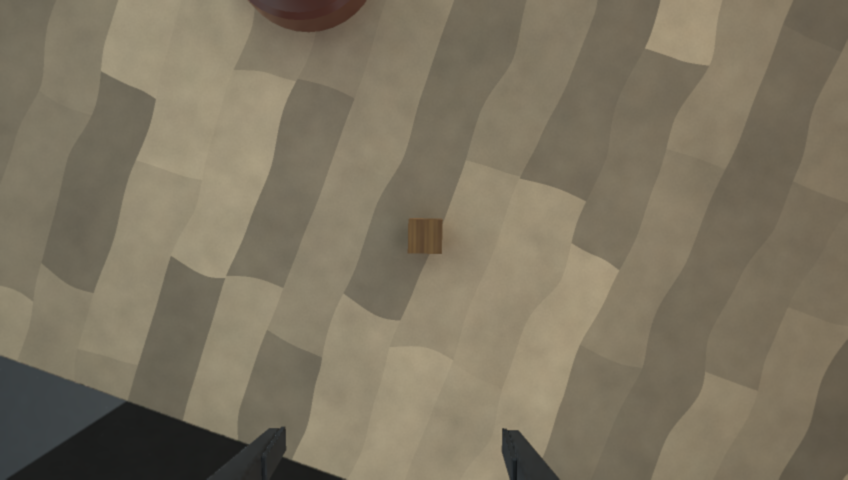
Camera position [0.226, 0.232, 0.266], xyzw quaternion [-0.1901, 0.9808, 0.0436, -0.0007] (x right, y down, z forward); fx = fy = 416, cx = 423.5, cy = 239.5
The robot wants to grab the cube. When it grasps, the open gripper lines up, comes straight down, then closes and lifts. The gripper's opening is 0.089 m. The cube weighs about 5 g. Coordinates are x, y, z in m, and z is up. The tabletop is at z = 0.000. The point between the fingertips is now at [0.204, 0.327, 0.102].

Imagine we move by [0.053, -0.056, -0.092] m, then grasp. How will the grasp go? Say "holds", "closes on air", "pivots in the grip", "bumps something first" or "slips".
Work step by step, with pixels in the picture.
Open fingertips: [288, 244] and [431, 244]
Their height above the table: 0.010 m
Way in: a finger hits the cube at [434, 238].
Answer: bumps something first

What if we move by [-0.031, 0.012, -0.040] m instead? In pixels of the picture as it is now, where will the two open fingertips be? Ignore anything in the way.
[361, 436] and [535, 437]

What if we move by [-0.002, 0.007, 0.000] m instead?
[285, 454] and [499, 456]
